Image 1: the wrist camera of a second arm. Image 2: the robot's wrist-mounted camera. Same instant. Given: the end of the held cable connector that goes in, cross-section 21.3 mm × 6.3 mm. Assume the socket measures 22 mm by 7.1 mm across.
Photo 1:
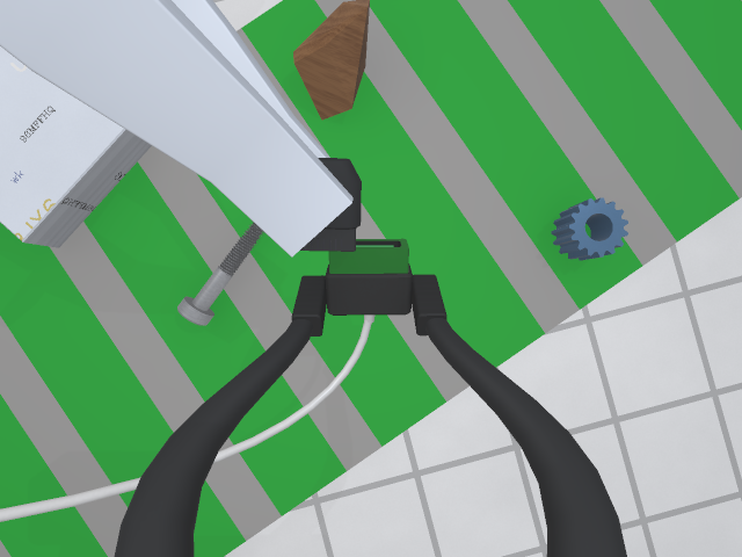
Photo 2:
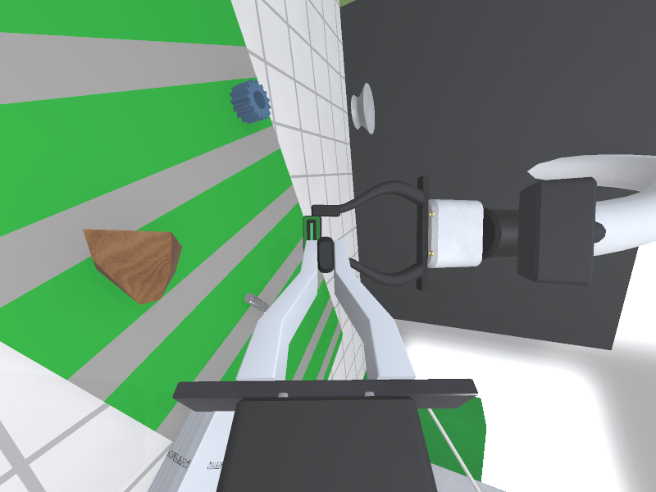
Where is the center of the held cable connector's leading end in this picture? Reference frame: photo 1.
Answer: (321, 248)
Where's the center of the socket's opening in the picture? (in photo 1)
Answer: (368, 244)
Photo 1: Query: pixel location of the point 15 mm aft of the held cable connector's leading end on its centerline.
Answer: (320, 199)
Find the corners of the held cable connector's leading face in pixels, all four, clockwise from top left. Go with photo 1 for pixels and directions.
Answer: (289, 244), (356, 245), (355, 252), (286, 250)
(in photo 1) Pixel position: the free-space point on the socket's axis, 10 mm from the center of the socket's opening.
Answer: (368, 215)
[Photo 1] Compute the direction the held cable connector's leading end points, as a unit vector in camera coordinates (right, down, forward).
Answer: [-0.03, 0.91, 0.40]
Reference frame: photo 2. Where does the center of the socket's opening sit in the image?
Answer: (311, 234)
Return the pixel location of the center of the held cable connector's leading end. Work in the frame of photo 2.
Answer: (325, 253)
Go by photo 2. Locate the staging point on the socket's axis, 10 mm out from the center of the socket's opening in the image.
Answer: (310, 233)
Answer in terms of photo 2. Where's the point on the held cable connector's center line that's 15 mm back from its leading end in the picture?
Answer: (325, 254)
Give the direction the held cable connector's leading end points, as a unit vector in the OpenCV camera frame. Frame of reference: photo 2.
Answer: [0.00, -0.01, 1.00]
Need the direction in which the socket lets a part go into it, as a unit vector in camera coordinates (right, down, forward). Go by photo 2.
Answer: [-0.01, -0.04, 1.00]
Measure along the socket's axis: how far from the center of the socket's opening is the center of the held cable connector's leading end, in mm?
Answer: 2.2 mm
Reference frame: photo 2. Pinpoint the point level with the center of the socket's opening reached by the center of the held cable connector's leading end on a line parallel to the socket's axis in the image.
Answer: (325, 253)
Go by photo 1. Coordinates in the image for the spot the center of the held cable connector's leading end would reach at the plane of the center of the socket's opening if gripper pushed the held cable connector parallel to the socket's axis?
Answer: (322, 254)
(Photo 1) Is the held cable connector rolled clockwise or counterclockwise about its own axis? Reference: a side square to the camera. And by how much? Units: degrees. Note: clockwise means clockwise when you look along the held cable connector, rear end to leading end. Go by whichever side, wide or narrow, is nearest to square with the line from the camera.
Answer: 5 degrees clockwise
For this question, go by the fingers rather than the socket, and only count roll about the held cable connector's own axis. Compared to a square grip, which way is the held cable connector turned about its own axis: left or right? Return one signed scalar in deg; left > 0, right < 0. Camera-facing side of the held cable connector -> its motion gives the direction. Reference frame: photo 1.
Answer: -1
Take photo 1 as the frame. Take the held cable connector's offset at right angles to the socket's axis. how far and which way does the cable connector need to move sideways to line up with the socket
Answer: 15.3 mm right
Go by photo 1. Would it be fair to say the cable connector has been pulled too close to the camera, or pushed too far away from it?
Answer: pulled
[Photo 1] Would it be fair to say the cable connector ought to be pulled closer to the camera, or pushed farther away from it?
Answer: pushed
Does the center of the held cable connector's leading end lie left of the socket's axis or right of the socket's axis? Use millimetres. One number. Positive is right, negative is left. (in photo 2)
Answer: 10.8
